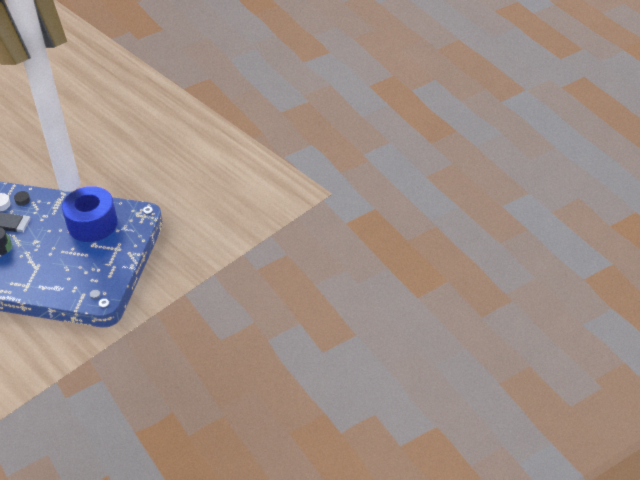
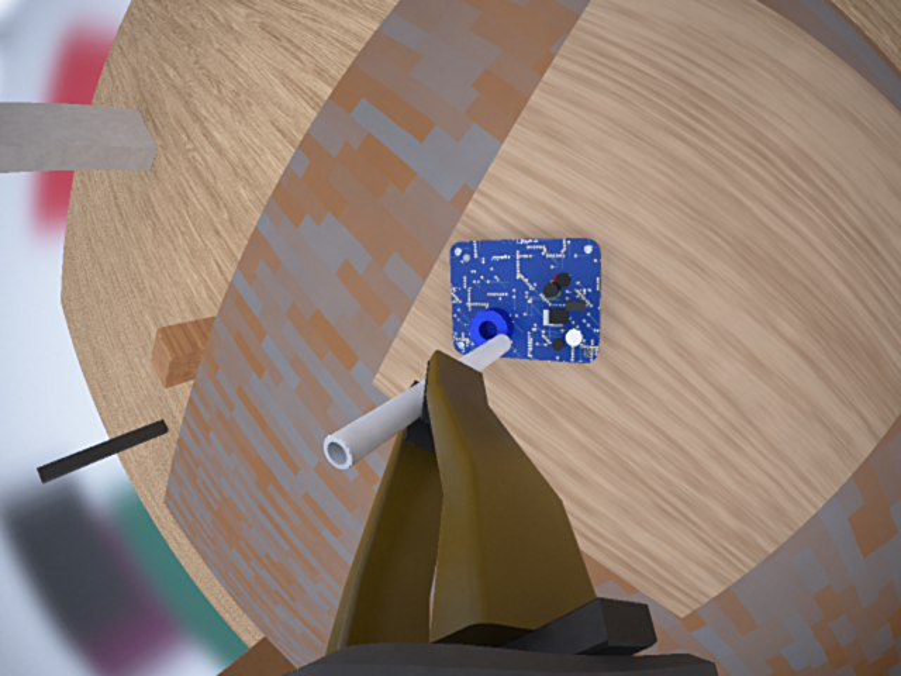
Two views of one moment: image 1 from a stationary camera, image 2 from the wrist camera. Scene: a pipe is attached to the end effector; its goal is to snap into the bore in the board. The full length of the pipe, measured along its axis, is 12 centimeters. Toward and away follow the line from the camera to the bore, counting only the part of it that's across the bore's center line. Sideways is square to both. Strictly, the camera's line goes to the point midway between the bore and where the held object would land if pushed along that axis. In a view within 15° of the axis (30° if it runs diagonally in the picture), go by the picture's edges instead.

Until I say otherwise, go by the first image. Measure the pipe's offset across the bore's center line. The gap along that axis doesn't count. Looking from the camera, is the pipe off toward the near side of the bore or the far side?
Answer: Far side

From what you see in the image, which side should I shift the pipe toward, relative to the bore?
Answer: The right

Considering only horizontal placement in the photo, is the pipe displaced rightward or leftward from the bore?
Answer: It's displaced leftward.
